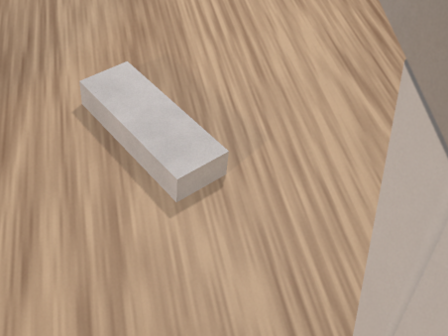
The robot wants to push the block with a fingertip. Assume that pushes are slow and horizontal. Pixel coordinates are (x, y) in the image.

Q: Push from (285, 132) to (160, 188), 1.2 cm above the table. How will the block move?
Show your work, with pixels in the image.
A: In the image, it goes mostly left.
The center of mass is at (149, 125).
The push's line passes below the center of mass.
Pushing left, below the center of mass, turns it clockwise.
Answer: It slides, and turns clockwise by about 40° (seen from above).
